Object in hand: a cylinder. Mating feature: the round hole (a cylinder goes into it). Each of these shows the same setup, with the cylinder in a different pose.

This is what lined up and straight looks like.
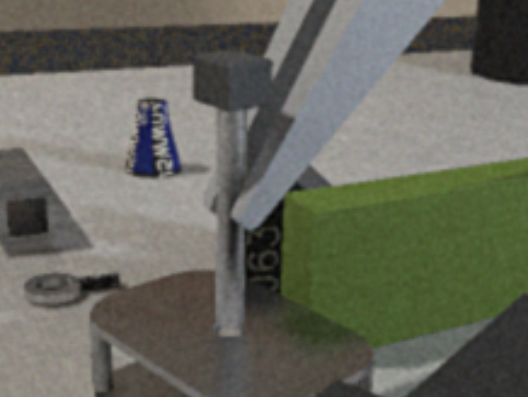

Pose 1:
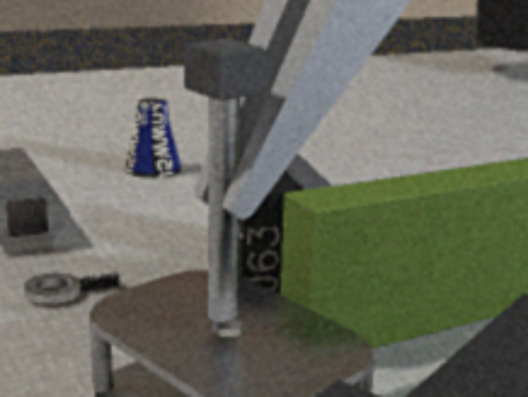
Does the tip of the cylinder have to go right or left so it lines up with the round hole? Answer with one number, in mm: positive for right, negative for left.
2
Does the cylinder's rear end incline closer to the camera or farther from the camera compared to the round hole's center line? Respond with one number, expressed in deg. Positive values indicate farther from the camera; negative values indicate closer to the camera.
0
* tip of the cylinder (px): [222, 315]
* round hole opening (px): [229, 328]

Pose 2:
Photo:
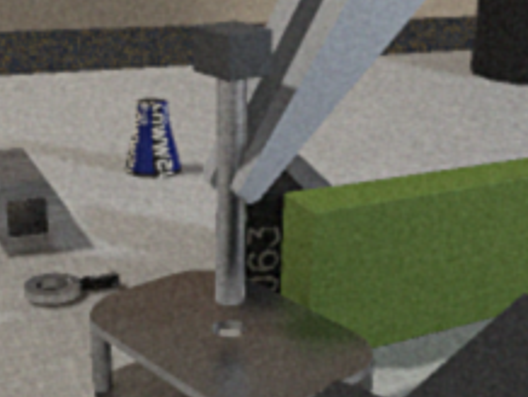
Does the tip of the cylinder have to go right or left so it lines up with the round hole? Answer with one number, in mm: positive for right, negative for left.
0
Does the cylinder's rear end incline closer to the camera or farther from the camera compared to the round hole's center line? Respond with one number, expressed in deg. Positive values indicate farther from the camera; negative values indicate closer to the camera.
0
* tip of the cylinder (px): [229, 299]
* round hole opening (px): [229, 328]

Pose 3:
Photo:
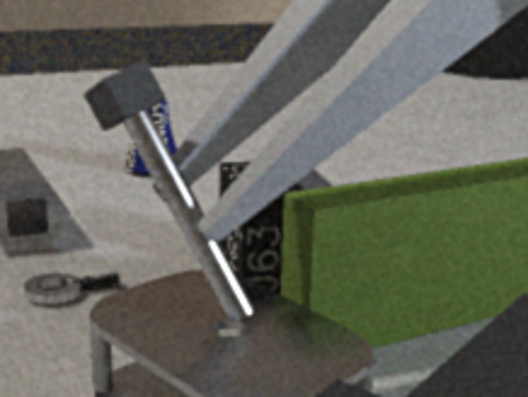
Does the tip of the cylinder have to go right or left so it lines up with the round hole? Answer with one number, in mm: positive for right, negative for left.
-3
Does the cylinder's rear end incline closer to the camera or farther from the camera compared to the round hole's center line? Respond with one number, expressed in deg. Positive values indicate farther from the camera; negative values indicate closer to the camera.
15
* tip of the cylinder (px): [242, 315]
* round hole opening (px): [229, 328]

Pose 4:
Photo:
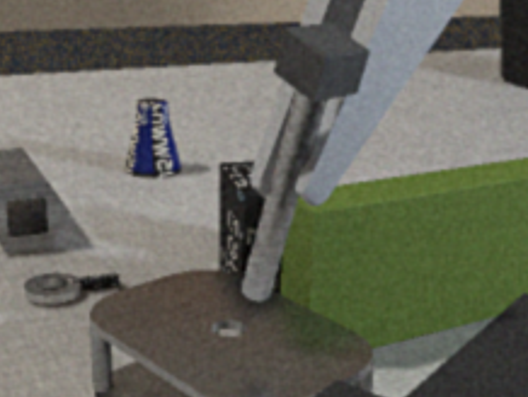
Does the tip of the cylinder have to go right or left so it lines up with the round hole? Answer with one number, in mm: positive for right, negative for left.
-6
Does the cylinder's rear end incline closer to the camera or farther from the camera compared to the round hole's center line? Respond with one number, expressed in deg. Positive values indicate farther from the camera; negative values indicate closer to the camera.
-14
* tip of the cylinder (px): [255, 291]
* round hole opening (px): [229, 328]

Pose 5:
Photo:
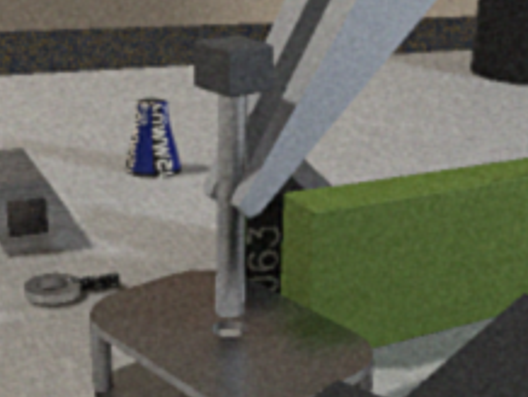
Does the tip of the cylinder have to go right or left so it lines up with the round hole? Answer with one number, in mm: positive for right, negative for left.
0
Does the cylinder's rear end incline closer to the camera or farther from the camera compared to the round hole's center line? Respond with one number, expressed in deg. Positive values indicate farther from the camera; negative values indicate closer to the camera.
0
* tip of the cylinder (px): [229, 311]
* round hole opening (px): [229, 328]

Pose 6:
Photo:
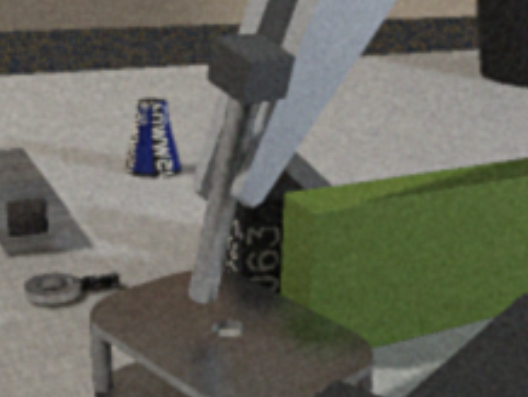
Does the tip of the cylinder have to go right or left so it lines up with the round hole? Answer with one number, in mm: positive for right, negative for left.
6
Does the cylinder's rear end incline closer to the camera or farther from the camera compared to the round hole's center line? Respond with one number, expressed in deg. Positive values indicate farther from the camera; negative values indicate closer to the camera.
-10
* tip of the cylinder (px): [202, 294]
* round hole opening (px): [229, 328]

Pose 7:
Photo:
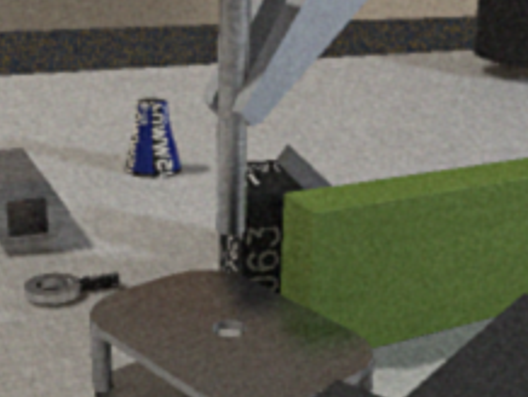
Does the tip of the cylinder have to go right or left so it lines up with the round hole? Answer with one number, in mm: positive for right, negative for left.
0
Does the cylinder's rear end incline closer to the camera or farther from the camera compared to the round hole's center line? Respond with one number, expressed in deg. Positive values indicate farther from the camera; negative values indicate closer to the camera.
0
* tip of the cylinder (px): [230, 229]
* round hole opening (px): [229, 328]
